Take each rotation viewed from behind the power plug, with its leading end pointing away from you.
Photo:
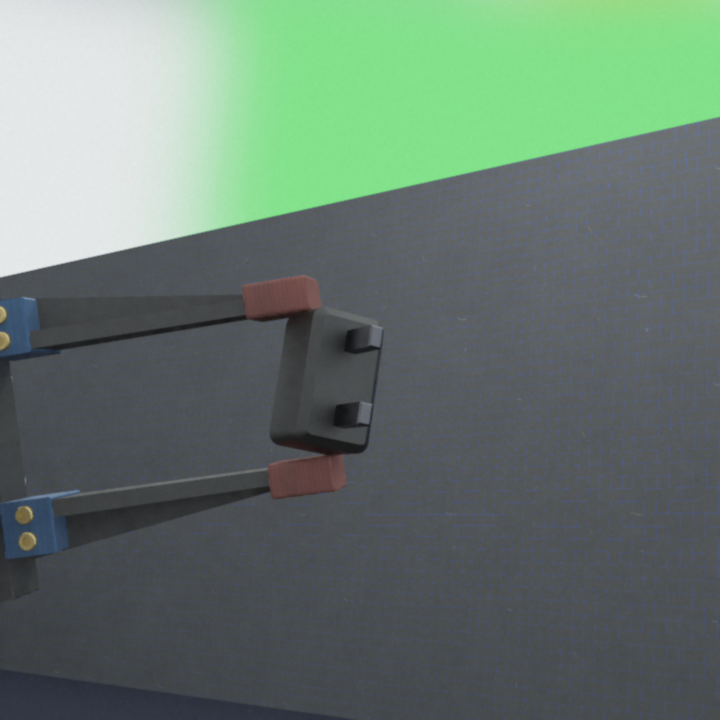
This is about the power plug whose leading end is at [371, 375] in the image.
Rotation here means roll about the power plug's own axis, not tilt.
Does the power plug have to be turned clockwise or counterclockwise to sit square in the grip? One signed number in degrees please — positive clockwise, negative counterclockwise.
+18
